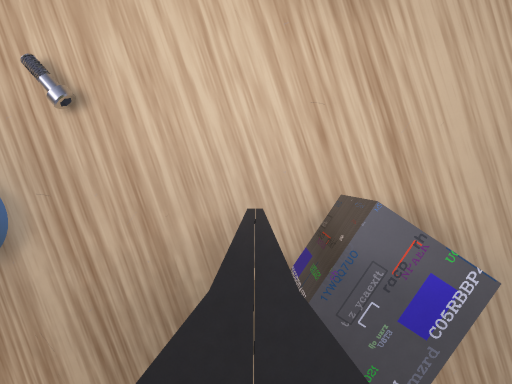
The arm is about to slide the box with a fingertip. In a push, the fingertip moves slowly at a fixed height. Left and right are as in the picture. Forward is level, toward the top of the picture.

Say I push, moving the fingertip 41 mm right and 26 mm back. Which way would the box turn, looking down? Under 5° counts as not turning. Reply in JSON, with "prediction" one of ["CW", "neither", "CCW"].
{"prediction": "neither"}
